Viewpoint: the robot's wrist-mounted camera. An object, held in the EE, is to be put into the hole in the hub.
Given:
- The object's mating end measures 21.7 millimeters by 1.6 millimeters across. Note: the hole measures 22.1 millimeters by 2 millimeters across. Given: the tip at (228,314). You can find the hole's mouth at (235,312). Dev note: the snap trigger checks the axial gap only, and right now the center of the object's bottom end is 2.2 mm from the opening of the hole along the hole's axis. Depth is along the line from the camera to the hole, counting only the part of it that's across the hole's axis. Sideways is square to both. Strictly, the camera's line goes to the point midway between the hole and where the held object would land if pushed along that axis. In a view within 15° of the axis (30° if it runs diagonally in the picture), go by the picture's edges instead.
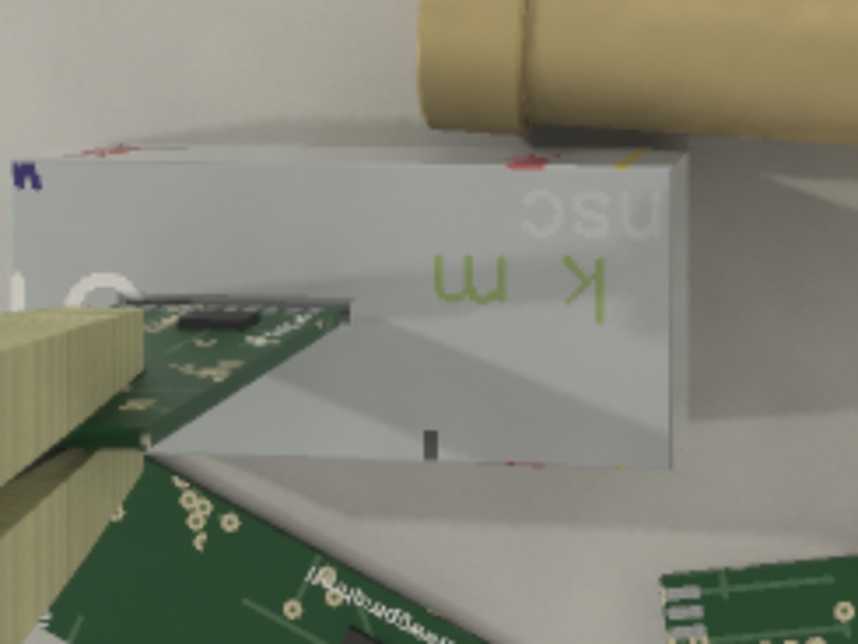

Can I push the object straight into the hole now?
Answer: Yes. It's lined up and straight, so push it straight in.
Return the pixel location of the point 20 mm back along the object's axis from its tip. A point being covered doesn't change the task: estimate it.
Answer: (161,347)
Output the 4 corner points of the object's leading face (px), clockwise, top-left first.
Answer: (118,303), (340,308), (340,325), (118,319)
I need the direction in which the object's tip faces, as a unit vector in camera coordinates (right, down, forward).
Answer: [0.15, 0.00, 0.99]
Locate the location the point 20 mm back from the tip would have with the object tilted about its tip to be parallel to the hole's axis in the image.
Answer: (161,347)
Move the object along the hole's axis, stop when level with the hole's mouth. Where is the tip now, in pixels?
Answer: (235,310)
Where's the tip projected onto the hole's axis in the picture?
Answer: (229,315)
